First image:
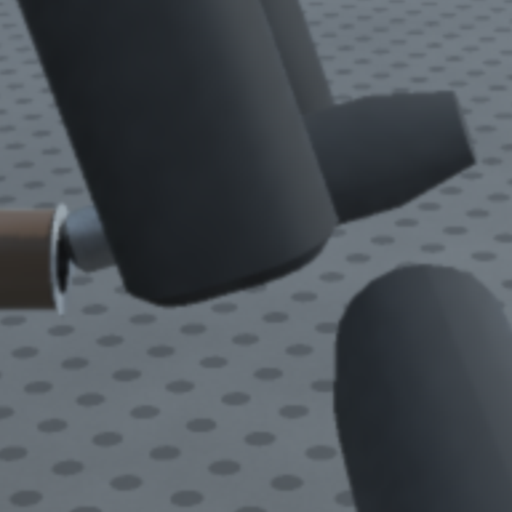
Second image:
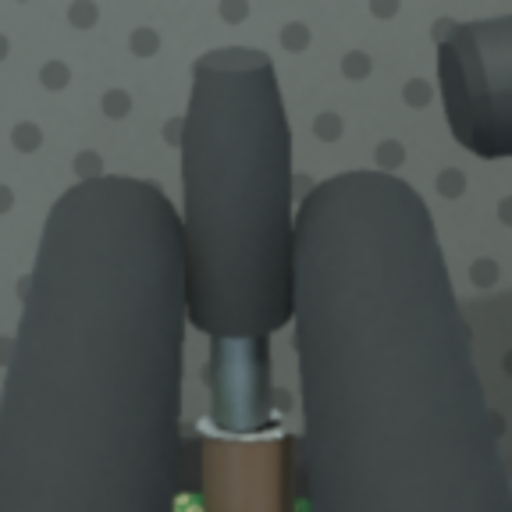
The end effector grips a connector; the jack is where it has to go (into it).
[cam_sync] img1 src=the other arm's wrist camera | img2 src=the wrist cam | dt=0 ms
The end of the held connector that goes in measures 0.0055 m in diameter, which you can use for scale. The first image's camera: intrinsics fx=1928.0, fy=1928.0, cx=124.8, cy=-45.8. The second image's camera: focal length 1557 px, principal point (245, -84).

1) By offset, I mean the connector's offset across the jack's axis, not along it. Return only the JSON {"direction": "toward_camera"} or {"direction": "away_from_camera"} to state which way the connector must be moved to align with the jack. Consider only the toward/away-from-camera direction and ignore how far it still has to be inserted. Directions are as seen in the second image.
{"direction": "away_from_camera"}
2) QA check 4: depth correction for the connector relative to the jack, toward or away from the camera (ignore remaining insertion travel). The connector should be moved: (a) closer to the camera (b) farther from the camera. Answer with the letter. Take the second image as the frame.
b
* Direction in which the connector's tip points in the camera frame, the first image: [-0.93, 0.31, 0.20]
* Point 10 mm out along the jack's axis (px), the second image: (247, 314)
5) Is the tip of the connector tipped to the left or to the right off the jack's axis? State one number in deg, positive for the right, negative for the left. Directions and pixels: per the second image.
0.5
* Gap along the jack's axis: 0.7 mm
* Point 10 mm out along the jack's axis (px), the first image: (178, 258)
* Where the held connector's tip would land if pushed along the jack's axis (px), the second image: (241, 428)
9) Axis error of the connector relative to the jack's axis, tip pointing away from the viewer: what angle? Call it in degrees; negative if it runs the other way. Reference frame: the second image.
16.3
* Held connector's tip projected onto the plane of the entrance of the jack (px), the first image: (62, 244)
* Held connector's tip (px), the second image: (241, 420)
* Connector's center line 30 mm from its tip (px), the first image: (407, 143)
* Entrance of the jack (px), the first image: (62, 259)
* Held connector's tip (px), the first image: (70, 244)
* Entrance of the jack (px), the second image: (248, 424)
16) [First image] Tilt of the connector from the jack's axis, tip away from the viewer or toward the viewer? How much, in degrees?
Away, 5.4 degrees
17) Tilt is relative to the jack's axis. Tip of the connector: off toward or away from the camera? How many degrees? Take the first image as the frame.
Away, 5.4°
